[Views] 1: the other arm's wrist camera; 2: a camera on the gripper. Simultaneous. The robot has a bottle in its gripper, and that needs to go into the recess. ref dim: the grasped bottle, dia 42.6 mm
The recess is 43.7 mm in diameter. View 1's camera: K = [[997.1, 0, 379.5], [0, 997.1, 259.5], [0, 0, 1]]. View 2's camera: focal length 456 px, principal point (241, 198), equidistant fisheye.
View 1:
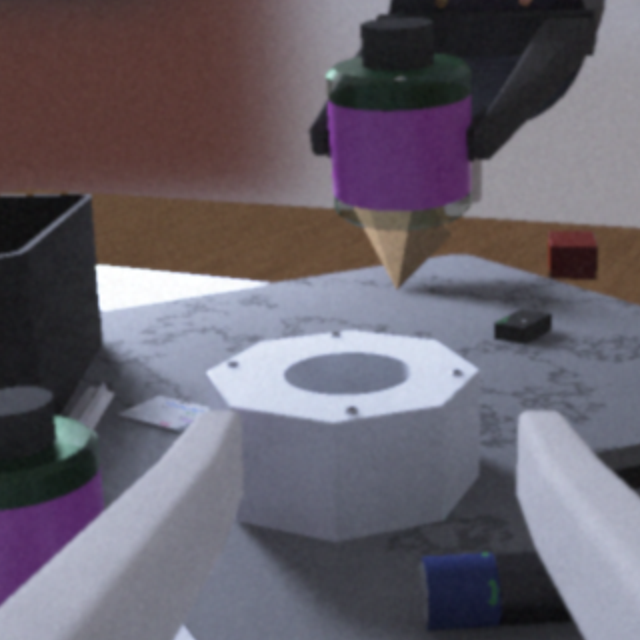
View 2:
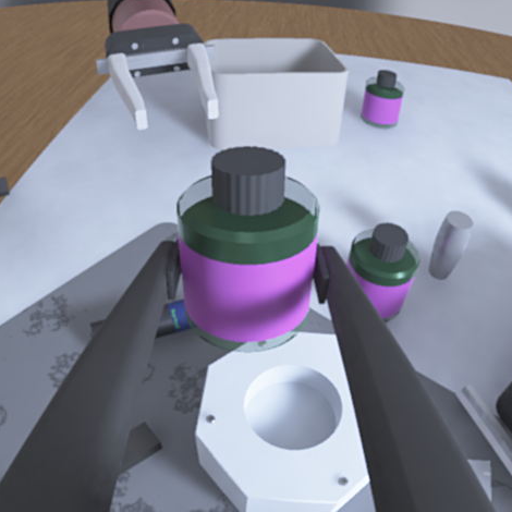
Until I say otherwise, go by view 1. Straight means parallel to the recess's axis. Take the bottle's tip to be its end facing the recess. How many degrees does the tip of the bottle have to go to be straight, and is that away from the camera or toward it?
9°, toward the camera

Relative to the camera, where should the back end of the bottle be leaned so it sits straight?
Away from the camera

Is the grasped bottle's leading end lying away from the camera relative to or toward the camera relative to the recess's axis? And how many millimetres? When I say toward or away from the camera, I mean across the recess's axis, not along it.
Toward, 14.3 mm

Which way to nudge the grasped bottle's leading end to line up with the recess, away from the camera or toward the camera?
Away

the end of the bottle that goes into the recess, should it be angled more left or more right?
left

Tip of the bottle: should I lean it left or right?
Left.

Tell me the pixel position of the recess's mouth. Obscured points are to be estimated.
(347, 372)

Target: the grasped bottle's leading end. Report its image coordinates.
(403, 209)

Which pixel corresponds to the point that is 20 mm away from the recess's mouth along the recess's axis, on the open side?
(346, 315)

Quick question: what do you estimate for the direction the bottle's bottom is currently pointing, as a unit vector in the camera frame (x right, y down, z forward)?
[0.04, 0.93, 0.37]

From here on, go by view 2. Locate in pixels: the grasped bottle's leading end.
(246, 311)

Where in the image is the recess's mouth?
(293, 405)

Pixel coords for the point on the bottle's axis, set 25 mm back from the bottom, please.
(247, 253)

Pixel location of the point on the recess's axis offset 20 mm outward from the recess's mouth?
(299, 383)

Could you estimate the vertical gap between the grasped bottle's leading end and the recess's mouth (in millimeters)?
58.1 mm

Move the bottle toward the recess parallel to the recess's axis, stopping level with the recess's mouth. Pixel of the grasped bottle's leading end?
(242, 390)

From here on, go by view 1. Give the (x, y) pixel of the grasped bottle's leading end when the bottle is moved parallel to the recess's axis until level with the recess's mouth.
(405, 385)

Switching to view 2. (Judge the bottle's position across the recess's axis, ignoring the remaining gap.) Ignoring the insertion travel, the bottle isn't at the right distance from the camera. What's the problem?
It's too far from the camera.

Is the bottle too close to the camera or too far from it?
Too far

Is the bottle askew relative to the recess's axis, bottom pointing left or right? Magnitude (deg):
Right, 3°

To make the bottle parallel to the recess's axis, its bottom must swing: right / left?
Left
